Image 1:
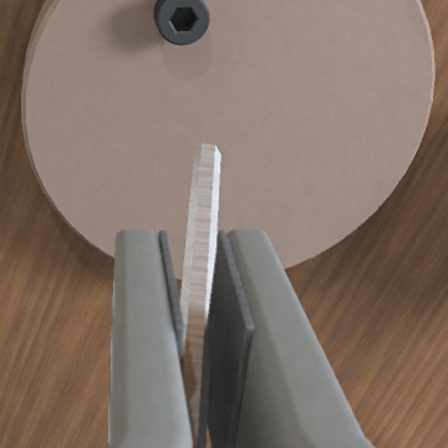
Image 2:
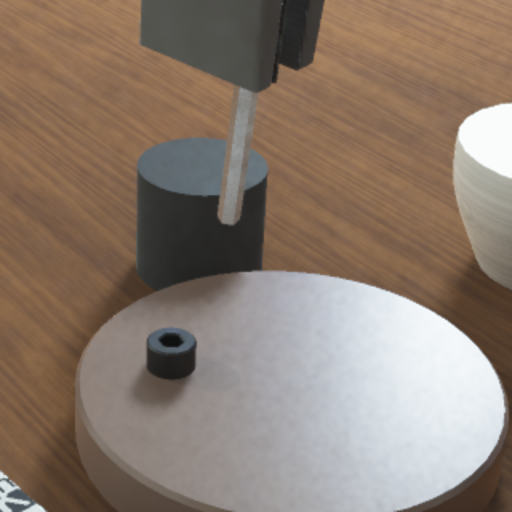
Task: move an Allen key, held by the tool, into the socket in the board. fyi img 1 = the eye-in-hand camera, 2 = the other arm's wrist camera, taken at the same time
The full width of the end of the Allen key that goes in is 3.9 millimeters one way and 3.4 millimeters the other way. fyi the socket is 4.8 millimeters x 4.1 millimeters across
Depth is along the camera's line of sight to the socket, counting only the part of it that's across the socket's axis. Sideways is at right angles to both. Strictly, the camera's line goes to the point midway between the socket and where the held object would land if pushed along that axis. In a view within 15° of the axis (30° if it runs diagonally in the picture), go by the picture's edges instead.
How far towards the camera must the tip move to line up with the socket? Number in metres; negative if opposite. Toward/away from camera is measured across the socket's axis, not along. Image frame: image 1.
0.0104

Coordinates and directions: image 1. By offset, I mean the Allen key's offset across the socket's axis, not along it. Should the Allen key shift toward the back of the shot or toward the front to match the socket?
Toward the front

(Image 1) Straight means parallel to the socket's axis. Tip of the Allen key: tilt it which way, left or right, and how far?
16° to the left

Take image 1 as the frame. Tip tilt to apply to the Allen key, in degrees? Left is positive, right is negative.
+16°

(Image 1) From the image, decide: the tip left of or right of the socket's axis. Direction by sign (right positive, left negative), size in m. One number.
-0.0058

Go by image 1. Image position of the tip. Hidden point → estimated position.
(207, 152)

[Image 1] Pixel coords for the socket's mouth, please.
(183, 20)

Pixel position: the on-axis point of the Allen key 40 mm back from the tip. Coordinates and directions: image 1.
(192, 366)

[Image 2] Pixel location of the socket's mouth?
(171, 340)

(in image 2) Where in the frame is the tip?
(228, 218)

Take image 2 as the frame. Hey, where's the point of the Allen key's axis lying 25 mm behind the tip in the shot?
(243, 108)

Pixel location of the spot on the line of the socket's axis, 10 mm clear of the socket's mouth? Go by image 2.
(172, 294)

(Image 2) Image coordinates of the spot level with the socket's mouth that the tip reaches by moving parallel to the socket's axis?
(222, 363)

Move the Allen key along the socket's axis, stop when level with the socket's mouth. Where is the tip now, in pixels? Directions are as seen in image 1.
(178, 83)

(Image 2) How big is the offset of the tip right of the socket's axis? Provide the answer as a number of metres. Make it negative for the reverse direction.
0.0095

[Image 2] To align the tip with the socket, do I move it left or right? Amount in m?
Left, 0.0095 m
